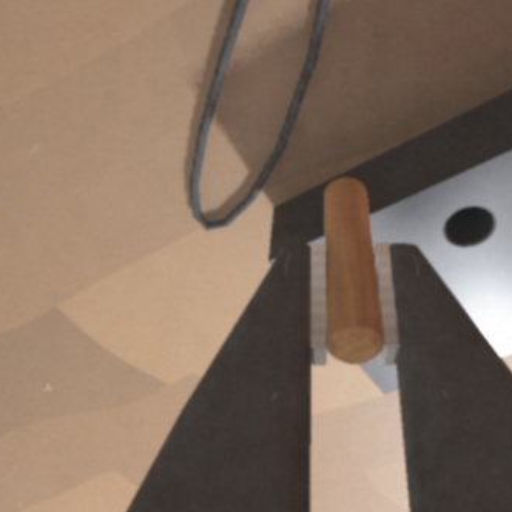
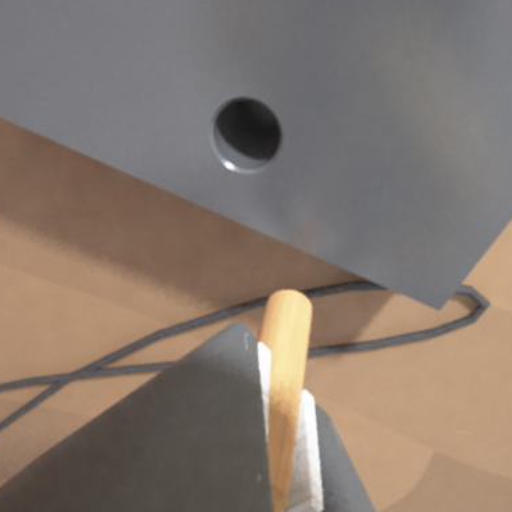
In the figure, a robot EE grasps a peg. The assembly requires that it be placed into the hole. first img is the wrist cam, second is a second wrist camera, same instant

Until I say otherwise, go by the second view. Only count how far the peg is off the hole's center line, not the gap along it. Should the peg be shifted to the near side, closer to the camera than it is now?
Yes
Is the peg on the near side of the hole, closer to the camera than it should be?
No
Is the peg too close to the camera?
No.
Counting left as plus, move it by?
14.9 mm
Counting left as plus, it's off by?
-14.9 mm
